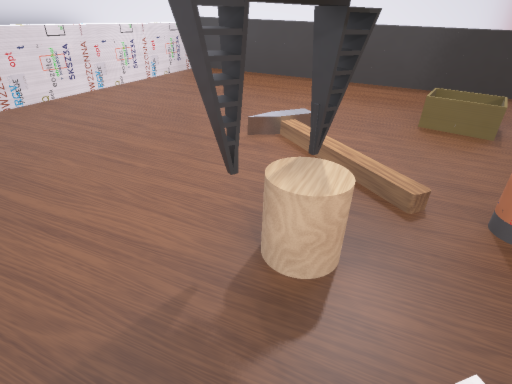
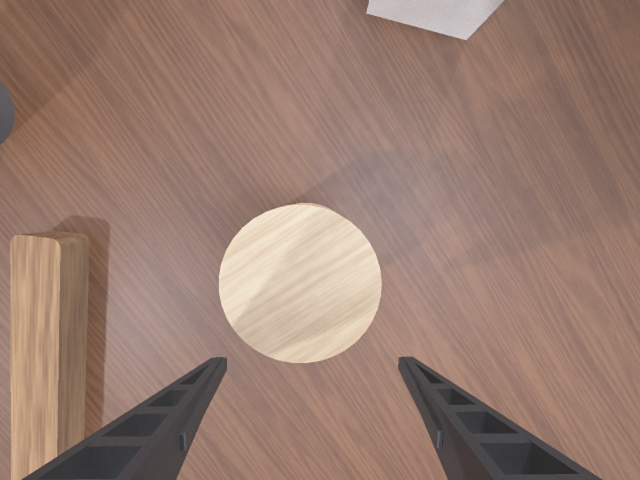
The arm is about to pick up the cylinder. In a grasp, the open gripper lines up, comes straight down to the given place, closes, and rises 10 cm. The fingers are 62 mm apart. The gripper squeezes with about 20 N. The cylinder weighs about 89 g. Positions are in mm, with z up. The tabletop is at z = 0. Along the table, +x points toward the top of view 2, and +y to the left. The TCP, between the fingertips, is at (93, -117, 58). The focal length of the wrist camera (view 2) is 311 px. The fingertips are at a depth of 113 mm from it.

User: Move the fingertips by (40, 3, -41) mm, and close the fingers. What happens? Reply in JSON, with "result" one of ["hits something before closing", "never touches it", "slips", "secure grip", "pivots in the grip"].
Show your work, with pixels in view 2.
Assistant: Open fingertips: (242, 239) and (372, 240)
Their height above the table: 17 mm
Way in: clear.
The fingers overlap it by 44 mm from their tips.
Width at the pads: 52 mm
Once gripped, the pads press on it about 15° from head-on.
Weight: about 89 g
Center of mass: (303, 267), 11 mm horizontally from the middle of where it's gripped
The pads can hold that.
Answer: {"result": "secure grip"}

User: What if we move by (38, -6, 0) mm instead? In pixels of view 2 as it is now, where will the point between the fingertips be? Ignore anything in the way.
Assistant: (329, 259)

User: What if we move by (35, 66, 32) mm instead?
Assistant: (37, 301)
